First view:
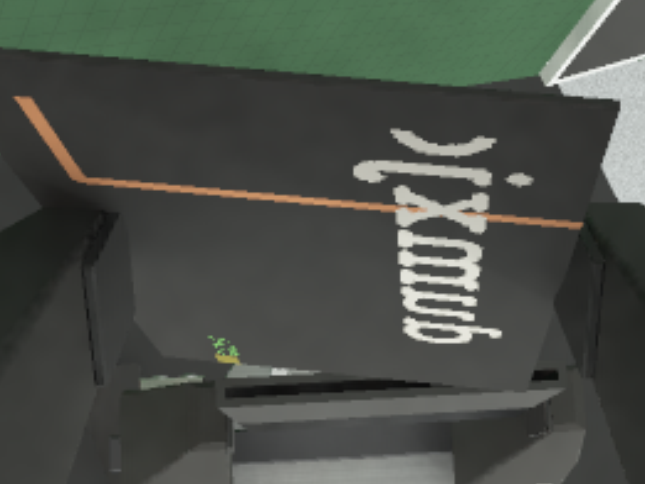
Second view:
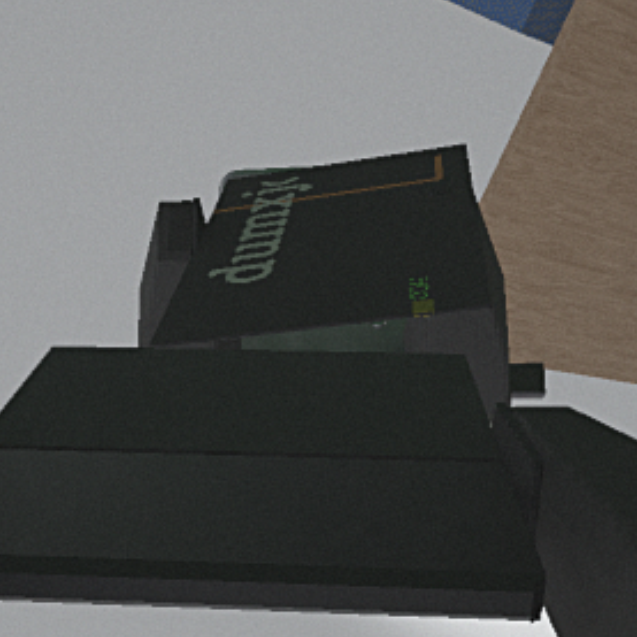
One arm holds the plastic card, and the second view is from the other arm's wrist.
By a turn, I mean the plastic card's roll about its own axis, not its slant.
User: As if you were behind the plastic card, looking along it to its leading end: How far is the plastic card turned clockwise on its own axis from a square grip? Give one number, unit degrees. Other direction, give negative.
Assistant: 8
